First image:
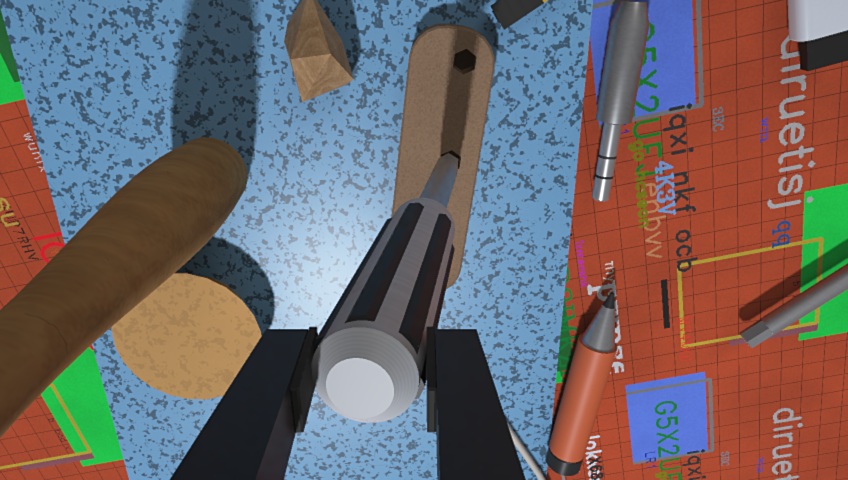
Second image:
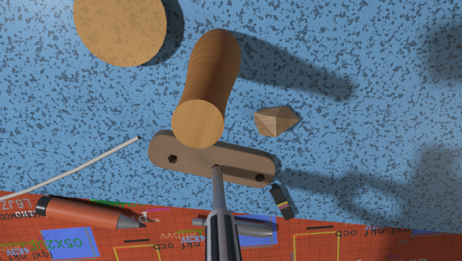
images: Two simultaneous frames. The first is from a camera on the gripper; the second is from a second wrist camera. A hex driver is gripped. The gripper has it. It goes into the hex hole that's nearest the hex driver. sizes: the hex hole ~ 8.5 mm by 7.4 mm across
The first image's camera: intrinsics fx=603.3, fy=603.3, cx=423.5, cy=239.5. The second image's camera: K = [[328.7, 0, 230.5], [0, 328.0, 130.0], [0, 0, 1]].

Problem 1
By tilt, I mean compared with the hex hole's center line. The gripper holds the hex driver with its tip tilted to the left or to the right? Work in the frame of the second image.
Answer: The tip is tilted to the left.
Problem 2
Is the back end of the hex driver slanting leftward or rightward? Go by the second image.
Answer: It slants rightward.
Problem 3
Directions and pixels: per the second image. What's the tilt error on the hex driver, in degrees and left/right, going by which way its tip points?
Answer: 4.0° left
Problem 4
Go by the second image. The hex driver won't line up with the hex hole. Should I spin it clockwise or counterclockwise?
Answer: Spin it 7.1° clockwise.
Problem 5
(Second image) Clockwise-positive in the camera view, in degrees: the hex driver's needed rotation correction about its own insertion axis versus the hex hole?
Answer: 7.1°
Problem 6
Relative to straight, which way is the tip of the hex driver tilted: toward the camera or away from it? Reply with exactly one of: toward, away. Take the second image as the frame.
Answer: away
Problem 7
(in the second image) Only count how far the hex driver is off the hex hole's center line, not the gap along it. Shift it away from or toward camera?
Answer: Away
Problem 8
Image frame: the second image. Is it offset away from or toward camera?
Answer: Toward
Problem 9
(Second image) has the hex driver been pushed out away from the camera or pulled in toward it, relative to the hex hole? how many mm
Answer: pulled in toward the camera, 1 mm
